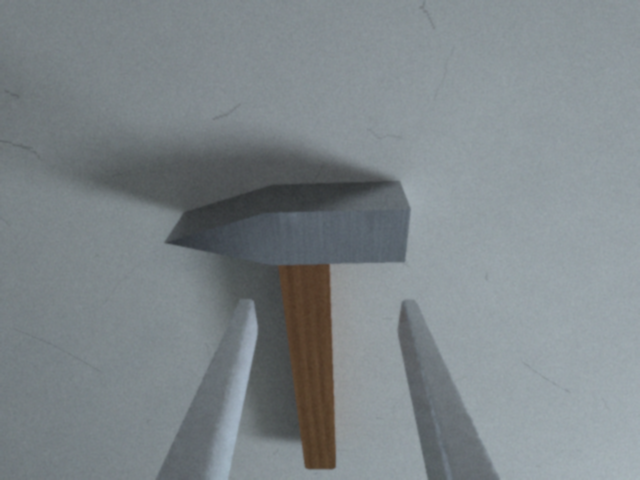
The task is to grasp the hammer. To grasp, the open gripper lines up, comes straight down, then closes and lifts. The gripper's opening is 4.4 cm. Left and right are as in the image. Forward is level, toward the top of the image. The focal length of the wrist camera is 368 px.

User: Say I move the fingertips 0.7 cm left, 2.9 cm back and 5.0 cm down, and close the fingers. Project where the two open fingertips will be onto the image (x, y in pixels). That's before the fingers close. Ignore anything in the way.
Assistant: [264, 281] and [358, 281]

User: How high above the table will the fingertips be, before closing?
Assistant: 0.7 cm

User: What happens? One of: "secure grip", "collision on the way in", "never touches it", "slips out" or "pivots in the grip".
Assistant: secure grip
